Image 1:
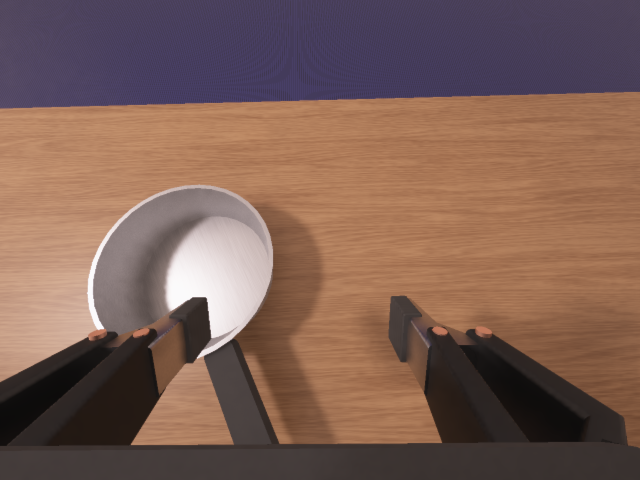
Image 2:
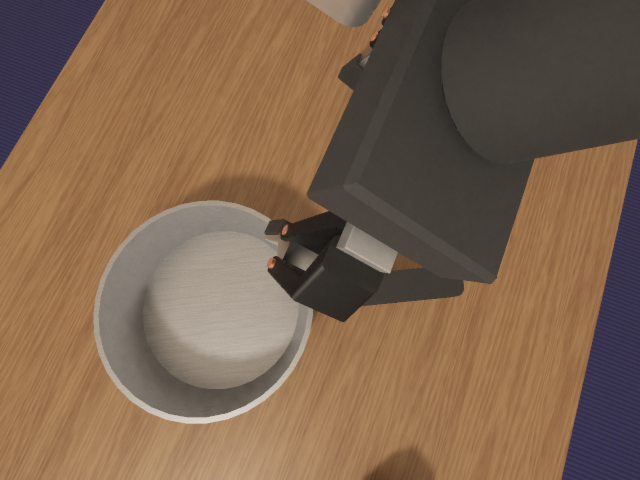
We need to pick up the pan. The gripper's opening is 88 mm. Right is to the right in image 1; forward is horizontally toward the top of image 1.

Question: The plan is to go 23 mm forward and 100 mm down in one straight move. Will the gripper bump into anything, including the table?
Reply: Yes
